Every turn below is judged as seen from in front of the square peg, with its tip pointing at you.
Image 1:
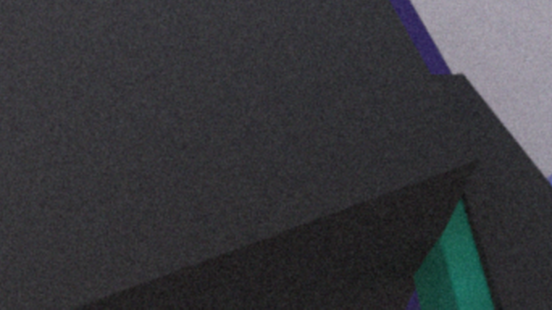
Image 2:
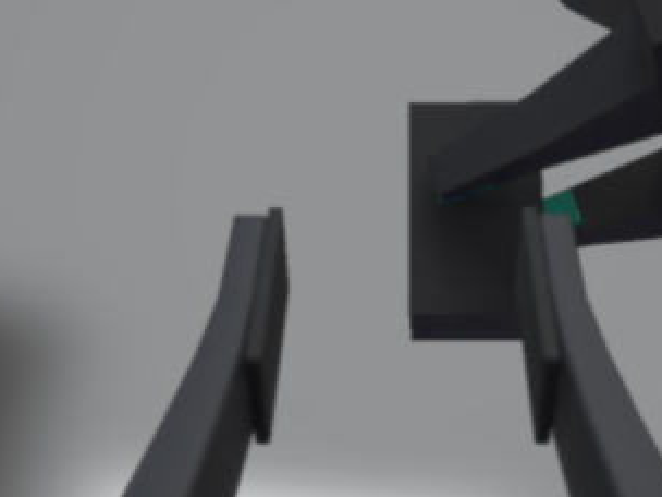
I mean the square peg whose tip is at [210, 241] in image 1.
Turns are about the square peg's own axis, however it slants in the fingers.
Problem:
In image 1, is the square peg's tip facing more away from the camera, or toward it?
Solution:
away
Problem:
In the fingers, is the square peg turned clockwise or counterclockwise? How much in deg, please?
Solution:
clockwise, 17°
